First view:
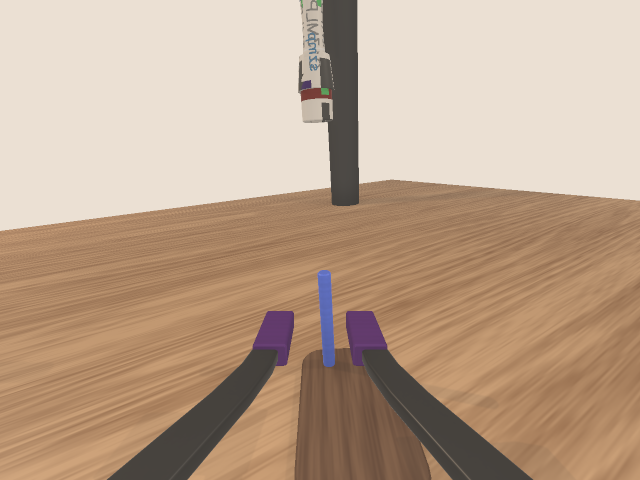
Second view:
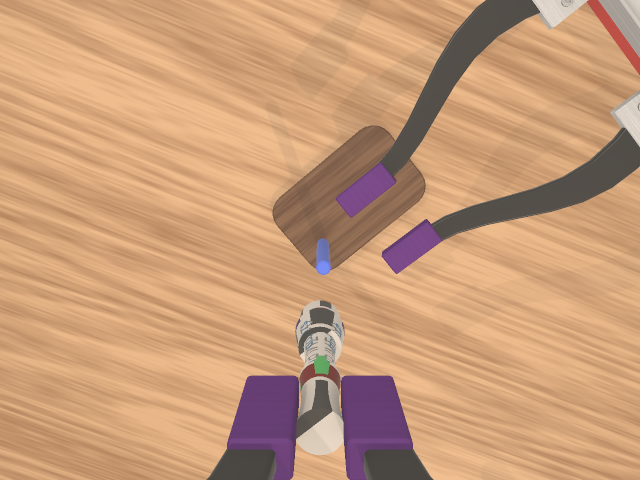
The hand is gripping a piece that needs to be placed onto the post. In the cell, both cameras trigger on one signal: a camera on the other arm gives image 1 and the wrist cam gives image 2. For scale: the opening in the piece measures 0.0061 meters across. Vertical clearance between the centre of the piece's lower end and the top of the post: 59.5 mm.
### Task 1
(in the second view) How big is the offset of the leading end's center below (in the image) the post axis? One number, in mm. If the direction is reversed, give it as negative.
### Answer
0
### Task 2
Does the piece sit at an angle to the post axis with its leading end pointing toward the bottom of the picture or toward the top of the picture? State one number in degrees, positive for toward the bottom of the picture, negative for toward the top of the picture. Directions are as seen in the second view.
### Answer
0.0
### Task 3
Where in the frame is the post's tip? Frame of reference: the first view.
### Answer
(324, 272)
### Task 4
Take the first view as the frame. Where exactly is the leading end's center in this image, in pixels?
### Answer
(317, 121)
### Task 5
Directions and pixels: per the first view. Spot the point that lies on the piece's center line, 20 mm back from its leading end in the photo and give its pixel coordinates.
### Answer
(314, 58)
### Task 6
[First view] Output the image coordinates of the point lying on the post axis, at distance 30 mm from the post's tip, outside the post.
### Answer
(320, 202)
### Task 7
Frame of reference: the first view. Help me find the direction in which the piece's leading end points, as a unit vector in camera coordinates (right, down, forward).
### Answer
[0.06, 0.95, 0.30]
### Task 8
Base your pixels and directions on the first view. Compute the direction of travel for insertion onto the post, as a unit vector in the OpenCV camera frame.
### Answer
[0.06, 0.95, 0.30]
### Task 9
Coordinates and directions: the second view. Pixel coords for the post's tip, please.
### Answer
(323, 268)
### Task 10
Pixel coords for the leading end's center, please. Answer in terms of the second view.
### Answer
(319, 319)
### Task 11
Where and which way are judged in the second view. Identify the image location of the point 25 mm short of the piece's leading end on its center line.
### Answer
(319, 354)
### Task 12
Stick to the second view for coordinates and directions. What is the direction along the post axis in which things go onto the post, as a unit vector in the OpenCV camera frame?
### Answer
[0.00, -0.19, 0.98]
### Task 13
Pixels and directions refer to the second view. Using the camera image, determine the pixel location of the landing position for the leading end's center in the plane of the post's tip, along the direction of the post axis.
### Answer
(319, 268)
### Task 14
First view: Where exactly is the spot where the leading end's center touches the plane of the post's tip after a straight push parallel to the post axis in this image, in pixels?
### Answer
(326, 270)
